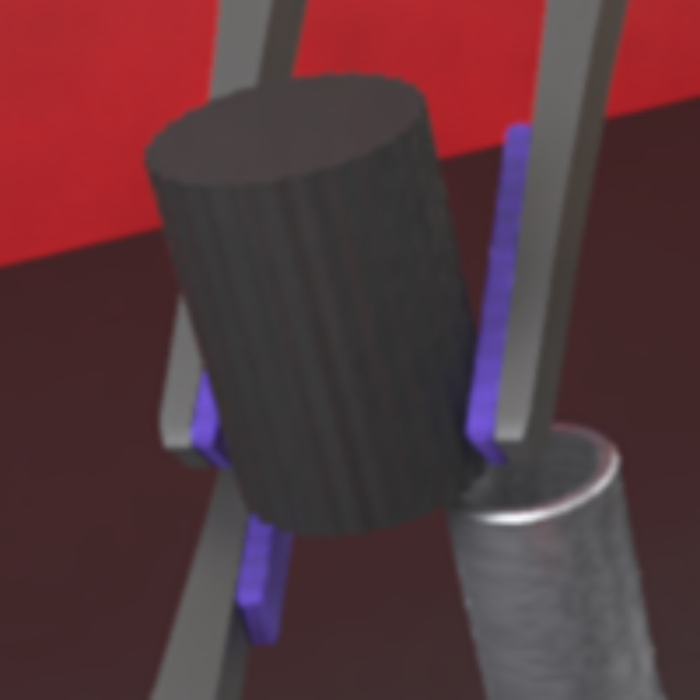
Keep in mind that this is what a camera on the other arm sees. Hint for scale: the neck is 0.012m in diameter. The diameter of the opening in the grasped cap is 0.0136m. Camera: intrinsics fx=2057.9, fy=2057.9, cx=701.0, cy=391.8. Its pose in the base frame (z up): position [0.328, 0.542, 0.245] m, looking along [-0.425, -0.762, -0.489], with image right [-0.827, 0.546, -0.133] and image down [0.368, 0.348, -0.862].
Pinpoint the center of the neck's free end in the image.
[527, 468]
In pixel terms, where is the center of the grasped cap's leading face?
[370, 463]
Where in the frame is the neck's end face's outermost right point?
[615, 448]
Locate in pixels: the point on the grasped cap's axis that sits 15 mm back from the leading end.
[318, 258]
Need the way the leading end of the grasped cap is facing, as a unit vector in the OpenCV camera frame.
[0.13, 0.86, 0.49]
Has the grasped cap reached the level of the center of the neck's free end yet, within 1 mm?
No
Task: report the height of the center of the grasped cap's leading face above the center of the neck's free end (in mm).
3
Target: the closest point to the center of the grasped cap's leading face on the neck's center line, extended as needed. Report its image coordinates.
[520, 435]
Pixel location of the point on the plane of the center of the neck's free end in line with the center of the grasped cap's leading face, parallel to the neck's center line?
[378, 496]
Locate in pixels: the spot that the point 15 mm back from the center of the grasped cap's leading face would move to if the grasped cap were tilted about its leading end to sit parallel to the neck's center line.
[318, 258]
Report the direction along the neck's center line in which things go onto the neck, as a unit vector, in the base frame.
[0.00, 0.00, -1.00]
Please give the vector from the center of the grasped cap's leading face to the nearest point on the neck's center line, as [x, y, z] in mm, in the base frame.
[-9.0, 4.3, 0.0]
